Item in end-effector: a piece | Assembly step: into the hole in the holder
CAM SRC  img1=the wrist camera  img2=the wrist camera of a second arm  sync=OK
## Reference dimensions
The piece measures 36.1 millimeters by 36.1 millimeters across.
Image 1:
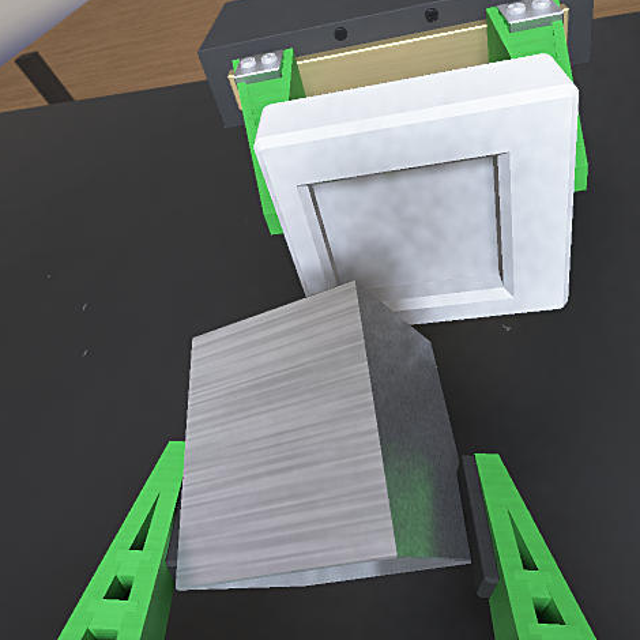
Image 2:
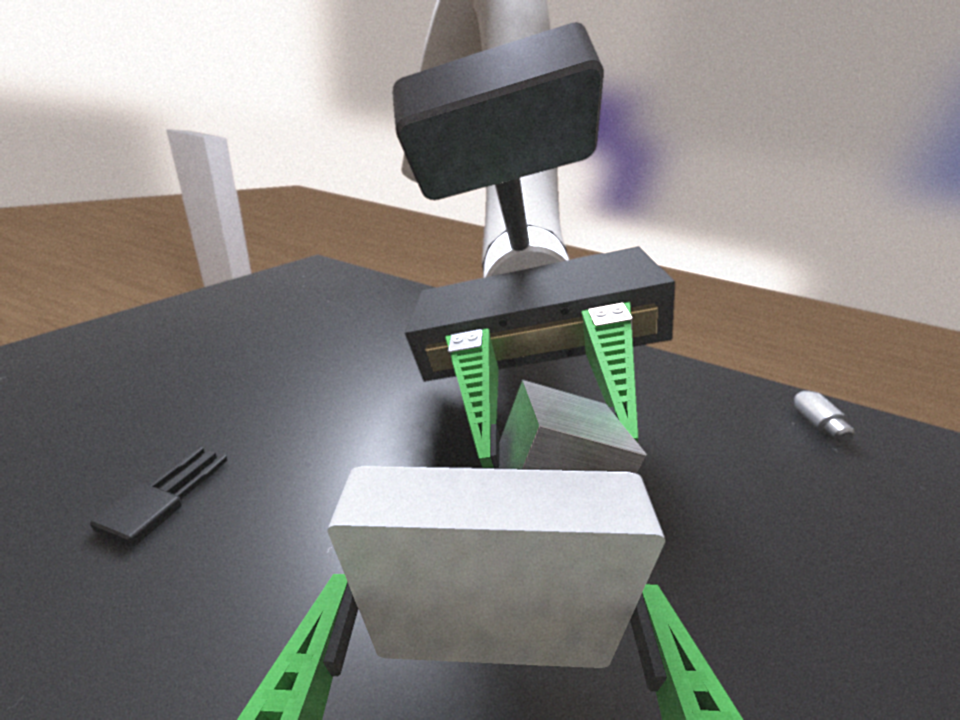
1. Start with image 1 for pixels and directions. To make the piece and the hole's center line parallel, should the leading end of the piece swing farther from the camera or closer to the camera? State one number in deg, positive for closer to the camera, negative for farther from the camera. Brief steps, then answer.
If it were straight, the piece would be seen about 54° from end-on
It's seen about 68° from end-on
Its tail end leans 68 - 54 = 14° farther from the camera, so its leading end points closer to the camera
So: -14
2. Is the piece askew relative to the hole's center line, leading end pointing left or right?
Left
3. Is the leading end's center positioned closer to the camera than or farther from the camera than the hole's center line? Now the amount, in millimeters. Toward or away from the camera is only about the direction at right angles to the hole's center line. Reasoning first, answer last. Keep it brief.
Image 1: leading end at (317, 339), hole at (412, 245)
Image 2: leading end at (572, 487), hole at (504, 550)
Let g be the gap along the axis, d the offset away from image 1's camera, and s the offset to the right in image 1
s ≈ -21.9 mm
In image 1 it looks 16.4 mm out along the axis: 0.7 g + 0.71 d + 0.09 s = 16.4
In image 2 it looks 18.3 mm out along the axis: 0.87 g - 0.49 d - 0.05 s = 18.3
Solving: g = 22.1 mm, d = 4.1 mm
So: Farther, 4.1 mm
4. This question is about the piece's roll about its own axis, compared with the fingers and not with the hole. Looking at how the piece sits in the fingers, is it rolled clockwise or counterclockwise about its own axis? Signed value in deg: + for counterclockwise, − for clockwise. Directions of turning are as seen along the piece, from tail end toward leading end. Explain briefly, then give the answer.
Across its leading end, its midline runs from (247, 361) to (397, 313)
Square in the fingers, that would run from (230, 347) to (404, 331)
So it's rolled about 30° counterclockwise
So: 30
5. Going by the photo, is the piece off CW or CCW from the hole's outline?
It's off 18° CCW.
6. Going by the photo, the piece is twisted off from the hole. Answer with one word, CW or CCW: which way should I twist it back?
CW
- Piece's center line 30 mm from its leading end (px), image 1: (334, 513)
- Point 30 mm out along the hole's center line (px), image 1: (430, 359)
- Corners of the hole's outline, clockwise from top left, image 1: (307, 191), (499, 161), (505, 293), (343, 312)
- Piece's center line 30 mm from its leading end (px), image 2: (553, 440)
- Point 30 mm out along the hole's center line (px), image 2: (503, 465)
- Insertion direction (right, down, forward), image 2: [-0.04, 0.56, -0.83]
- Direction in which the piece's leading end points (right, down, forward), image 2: [0.02, 0.31, -0.95]
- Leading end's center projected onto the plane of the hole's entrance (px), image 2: (585, 555)
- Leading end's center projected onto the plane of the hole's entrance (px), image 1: (321, 260)
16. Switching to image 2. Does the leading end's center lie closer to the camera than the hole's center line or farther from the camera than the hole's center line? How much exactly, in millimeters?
Farther, 4.1 mm
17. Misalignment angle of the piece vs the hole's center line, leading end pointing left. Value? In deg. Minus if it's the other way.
-6
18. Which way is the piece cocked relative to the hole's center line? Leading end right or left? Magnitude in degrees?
Right, 6 deg
